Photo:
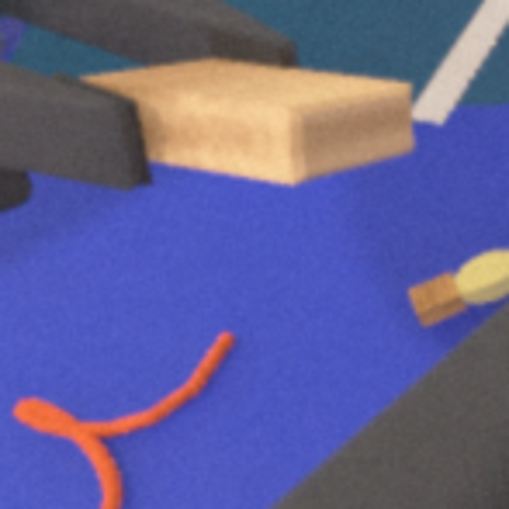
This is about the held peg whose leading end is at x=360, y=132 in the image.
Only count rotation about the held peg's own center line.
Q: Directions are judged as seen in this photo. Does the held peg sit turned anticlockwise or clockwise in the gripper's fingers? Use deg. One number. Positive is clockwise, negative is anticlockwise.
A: 11
